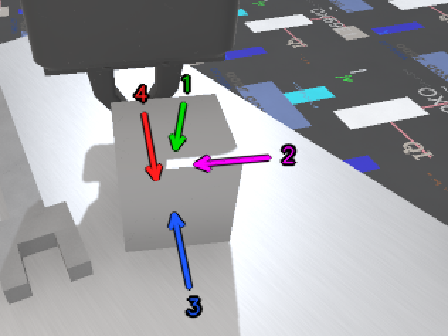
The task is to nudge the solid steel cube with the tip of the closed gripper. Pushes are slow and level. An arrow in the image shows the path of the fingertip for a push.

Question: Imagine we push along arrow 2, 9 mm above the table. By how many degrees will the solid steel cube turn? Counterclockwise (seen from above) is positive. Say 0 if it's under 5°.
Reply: 33
